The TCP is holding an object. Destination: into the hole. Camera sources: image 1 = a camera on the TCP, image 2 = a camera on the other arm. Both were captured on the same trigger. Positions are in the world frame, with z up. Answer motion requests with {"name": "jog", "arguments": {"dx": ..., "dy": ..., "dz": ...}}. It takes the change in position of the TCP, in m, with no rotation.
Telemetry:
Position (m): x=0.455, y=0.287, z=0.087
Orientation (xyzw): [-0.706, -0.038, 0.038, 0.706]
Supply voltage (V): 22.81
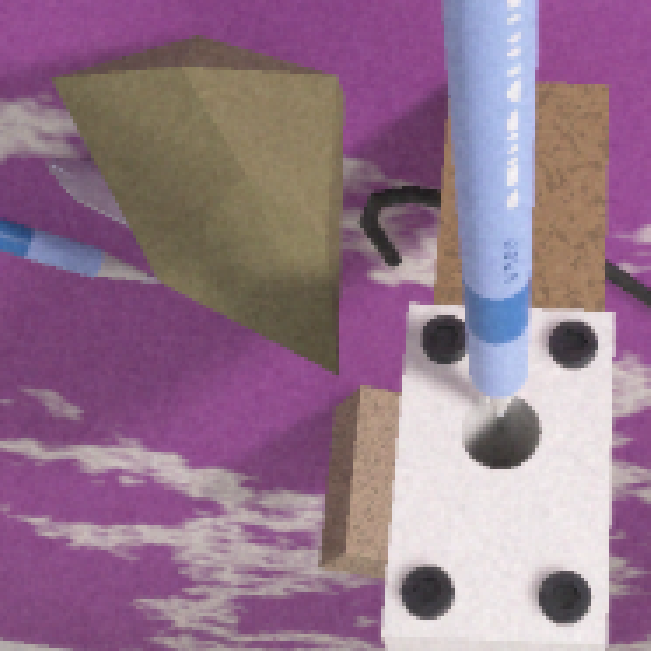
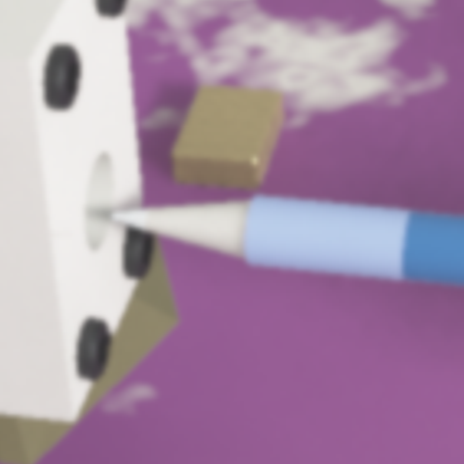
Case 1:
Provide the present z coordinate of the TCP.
0.087 m

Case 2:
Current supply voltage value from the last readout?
22.81 V
